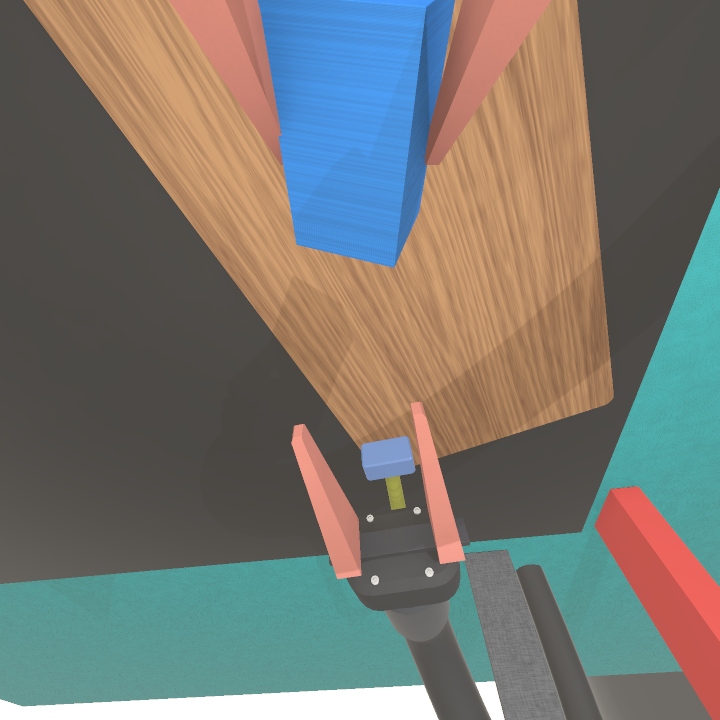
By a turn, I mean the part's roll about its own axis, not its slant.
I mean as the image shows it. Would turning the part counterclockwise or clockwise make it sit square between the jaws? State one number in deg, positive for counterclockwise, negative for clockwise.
19.3

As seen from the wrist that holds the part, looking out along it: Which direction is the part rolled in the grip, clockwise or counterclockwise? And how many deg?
clockwise, 19.3°

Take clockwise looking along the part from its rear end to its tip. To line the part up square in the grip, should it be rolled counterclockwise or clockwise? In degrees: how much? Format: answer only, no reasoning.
counterclockwise, 19.3°

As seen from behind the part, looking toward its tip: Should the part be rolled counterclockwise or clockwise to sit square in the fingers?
counterclockwise
